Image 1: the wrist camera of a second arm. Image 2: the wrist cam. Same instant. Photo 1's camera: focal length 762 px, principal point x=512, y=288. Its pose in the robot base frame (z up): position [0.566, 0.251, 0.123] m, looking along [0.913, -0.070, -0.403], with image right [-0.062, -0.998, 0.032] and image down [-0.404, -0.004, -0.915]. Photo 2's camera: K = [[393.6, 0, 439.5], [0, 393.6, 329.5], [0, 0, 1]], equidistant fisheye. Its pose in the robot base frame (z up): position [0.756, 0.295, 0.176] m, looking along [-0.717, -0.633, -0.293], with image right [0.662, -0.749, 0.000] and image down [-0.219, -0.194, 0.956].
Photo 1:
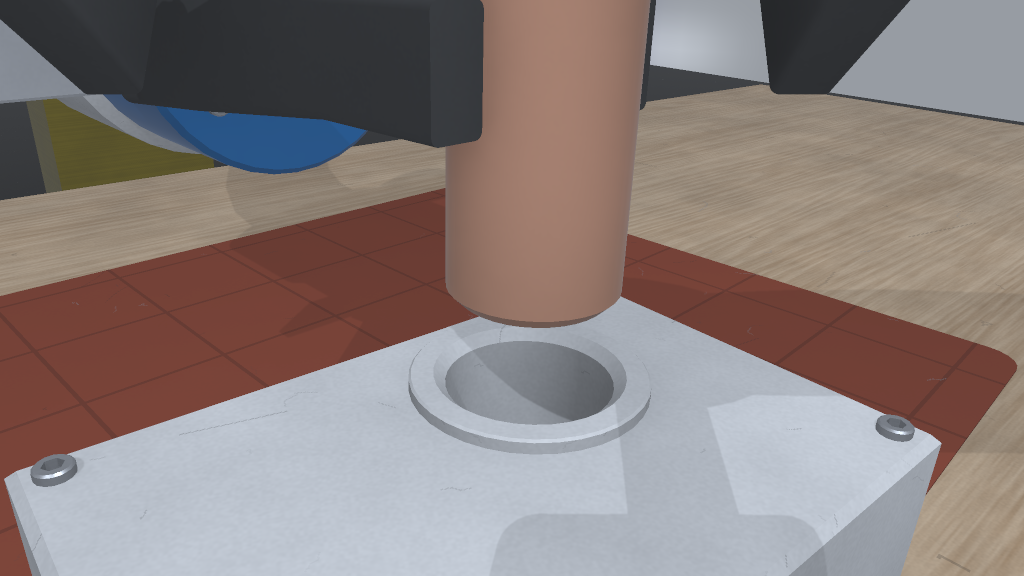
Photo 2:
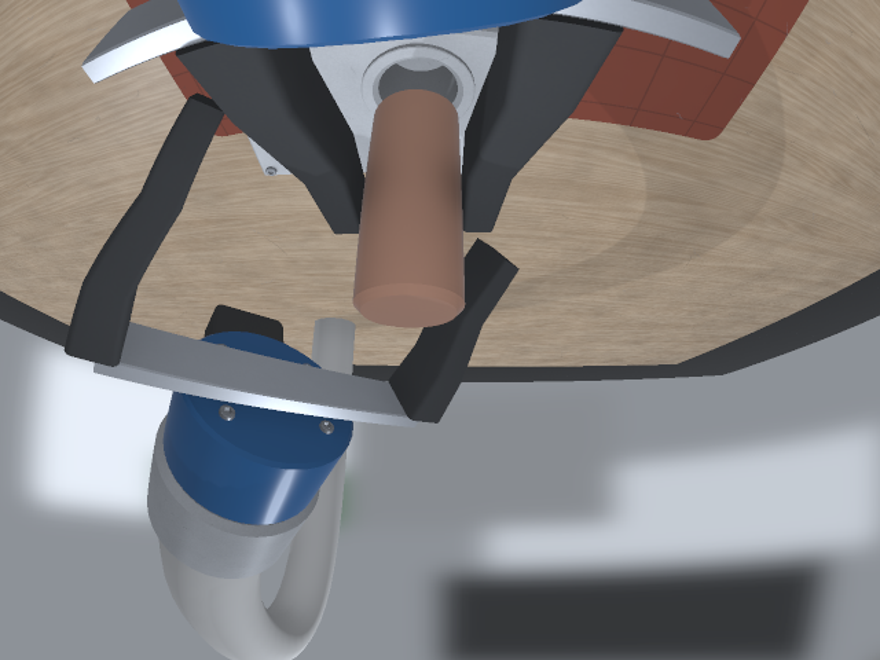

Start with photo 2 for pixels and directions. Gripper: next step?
It's lined up and straight, so slide it straight in.
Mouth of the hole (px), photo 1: x=529, y=370
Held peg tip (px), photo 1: x=532, y=294
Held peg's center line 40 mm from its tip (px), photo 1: x=545, y=40
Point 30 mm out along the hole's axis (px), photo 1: x=537, y=203
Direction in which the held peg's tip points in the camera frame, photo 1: [-0.03, 0.92, 0.40]
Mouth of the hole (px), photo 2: x=417, y=92
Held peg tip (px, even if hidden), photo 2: x=416, y=117
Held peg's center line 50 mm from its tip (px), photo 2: x=410, y=240
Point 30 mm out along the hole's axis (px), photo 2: x=414, y=149
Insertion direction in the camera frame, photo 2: [0.00, -0.96, 0.29]
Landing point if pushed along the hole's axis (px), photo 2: x=417, y=92
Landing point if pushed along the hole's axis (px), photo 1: x=529, y=369
